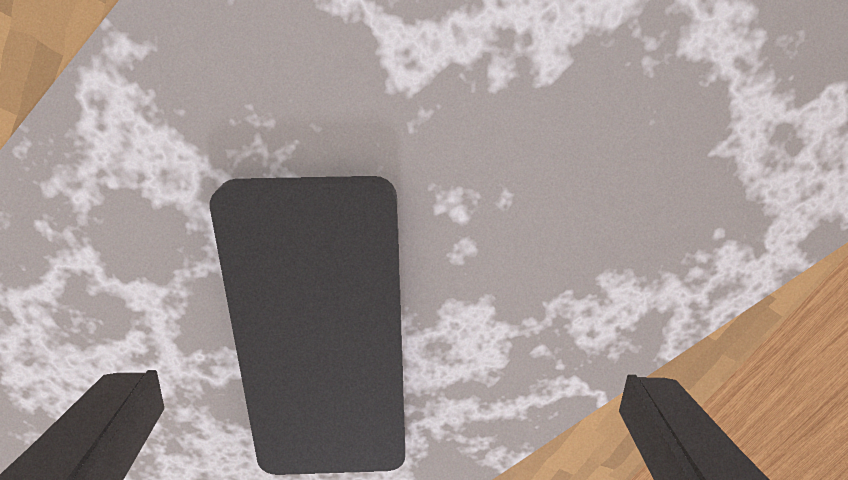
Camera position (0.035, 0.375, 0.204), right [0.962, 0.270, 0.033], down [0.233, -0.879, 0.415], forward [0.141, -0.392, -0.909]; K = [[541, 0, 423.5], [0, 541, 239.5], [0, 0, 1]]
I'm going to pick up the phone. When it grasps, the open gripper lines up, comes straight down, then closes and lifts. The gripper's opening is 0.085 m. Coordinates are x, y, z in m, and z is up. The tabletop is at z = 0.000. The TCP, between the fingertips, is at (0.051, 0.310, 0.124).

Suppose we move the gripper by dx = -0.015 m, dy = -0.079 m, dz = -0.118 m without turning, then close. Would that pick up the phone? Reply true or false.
true

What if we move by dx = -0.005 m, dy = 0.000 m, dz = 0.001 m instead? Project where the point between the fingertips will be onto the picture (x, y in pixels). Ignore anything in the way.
(370, 388)

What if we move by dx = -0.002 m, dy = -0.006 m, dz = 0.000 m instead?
(377, 411)

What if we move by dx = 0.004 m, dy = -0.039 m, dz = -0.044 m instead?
(377, 396)

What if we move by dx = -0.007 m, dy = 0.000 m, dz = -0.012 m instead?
(362, 344)

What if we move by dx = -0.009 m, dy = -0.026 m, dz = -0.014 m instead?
(328, 430)

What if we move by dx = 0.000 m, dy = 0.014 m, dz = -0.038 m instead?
(413, 239)

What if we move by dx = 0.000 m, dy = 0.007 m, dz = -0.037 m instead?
(405, 266)

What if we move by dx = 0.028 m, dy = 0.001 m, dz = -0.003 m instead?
(534, 404)
